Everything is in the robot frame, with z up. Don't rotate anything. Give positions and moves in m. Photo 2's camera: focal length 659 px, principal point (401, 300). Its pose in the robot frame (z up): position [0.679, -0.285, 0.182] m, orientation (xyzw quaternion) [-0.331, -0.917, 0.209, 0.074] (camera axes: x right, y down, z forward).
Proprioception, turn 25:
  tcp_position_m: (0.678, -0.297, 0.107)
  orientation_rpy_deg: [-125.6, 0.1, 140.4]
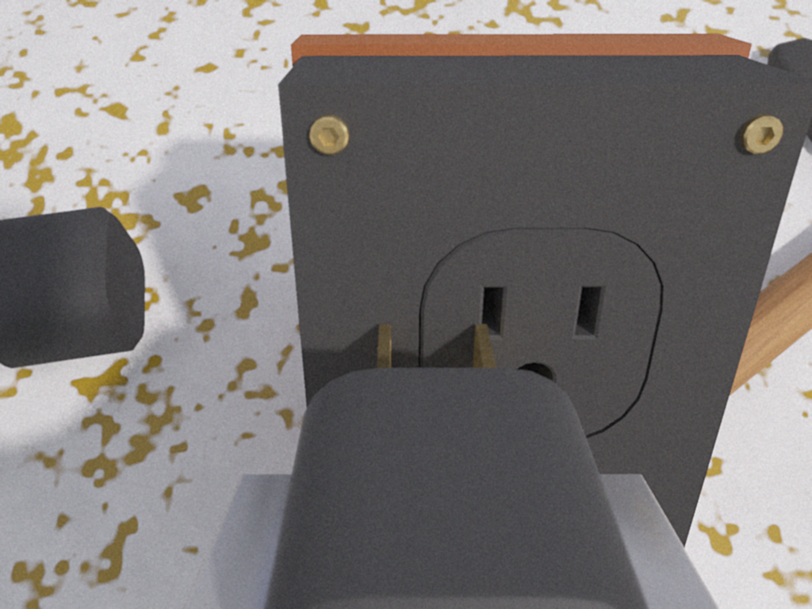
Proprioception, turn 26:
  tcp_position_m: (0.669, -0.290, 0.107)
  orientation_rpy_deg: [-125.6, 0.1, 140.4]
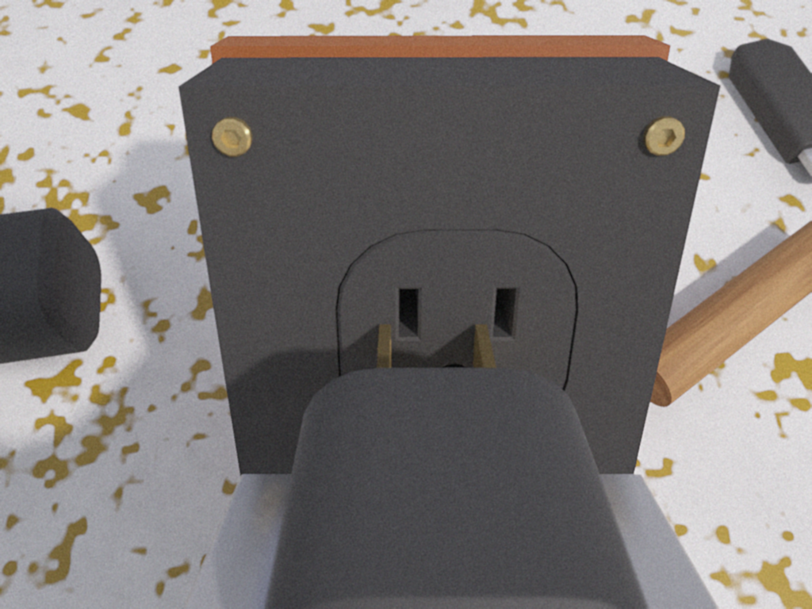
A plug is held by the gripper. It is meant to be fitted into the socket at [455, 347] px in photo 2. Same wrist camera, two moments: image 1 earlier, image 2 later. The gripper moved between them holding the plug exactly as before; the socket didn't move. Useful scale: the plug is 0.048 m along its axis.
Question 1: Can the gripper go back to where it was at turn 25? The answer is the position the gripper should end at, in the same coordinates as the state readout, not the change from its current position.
(0.678, -0.297, 0.107)
